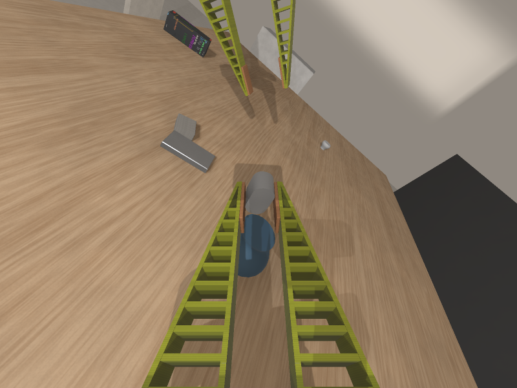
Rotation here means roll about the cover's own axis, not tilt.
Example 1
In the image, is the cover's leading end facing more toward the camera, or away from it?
Away
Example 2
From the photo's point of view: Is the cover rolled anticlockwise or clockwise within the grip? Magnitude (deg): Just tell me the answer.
Clockwise, 24 degrees
